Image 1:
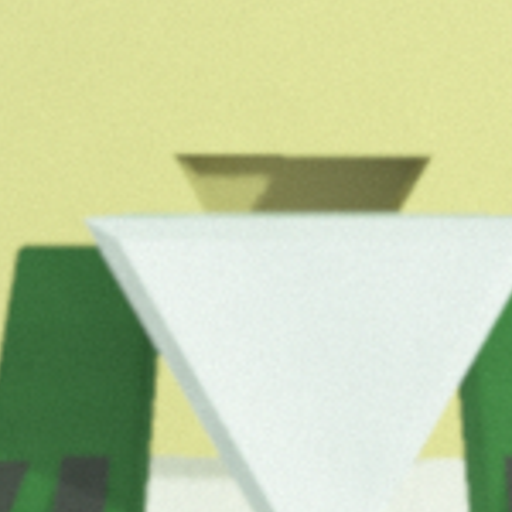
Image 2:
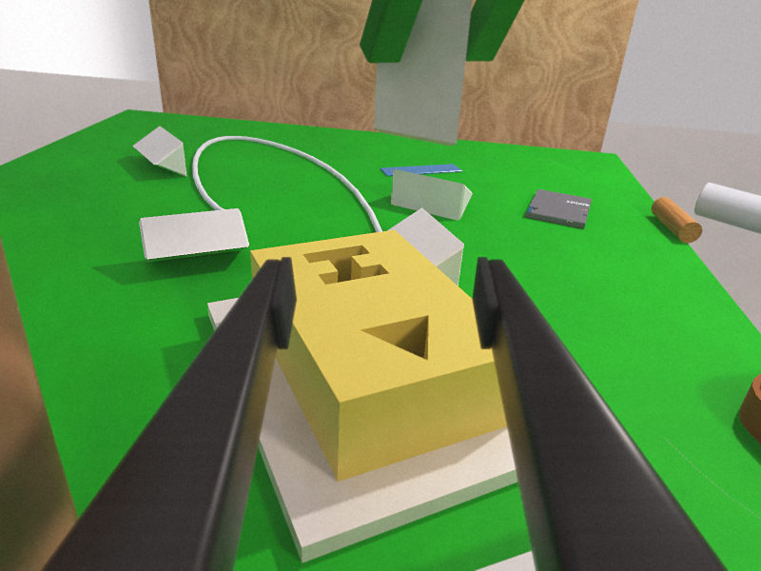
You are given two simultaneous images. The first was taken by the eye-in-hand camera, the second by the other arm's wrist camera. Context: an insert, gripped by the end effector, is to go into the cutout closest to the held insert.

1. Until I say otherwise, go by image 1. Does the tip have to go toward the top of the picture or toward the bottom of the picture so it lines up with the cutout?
Up
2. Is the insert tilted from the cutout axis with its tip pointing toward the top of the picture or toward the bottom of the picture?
Down
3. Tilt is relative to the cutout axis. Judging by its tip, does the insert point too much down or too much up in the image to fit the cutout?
down
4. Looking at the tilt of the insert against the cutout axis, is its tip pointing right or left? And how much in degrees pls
Left, 1°
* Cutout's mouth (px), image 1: [302, 230]
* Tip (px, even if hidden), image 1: [300, 311]
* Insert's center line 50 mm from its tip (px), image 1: [317, 351]
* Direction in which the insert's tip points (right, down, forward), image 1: [-0.02, 0.01, 1.00]
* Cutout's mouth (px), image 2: [405, 334]
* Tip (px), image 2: [427, 135]
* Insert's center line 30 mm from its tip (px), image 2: [437, 20]
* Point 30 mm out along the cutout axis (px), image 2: [412, 257]
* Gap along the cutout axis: 69.6 mm
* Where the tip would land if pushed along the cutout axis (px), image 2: [407, 336]
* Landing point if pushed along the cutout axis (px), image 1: [302, 245]
